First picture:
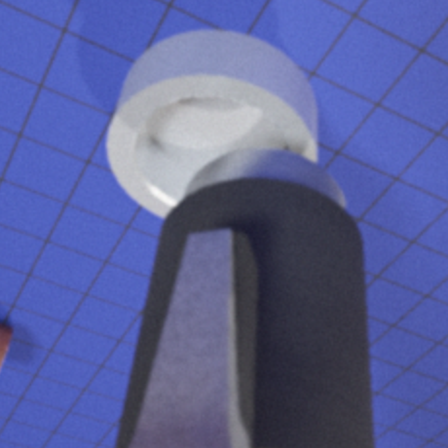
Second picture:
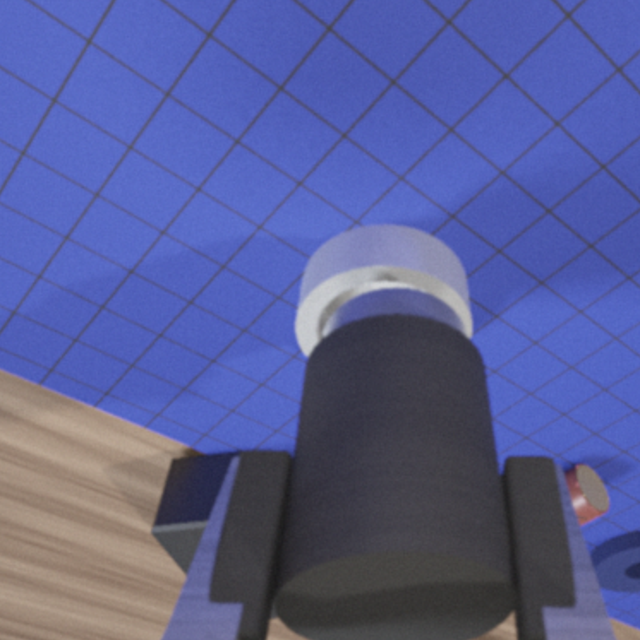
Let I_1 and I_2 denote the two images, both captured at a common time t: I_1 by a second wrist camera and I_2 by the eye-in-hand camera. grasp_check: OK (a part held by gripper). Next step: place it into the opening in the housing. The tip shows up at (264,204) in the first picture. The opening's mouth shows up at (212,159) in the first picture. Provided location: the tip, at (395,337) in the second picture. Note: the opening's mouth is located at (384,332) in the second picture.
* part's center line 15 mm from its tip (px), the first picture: (258,282)
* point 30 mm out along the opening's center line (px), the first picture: (188,311)
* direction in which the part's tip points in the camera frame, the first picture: [0.03, -0.67, 0.74]
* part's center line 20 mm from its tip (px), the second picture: (396,432)
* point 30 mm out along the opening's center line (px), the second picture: (382,466)
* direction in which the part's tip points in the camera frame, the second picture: [-0.04, -0.67, 0.74]
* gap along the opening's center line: 10 mm
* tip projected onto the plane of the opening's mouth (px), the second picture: (395,299)
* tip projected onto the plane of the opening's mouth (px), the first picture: (267,161)
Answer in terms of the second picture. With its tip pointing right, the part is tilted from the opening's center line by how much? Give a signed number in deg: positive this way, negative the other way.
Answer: 0
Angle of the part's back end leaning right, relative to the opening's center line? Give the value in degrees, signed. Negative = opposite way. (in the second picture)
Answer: 0
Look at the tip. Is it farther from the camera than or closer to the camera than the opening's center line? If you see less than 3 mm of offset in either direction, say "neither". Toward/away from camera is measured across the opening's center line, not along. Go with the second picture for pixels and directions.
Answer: closer
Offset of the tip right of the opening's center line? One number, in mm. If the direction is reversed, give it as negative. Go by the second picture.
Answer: 2
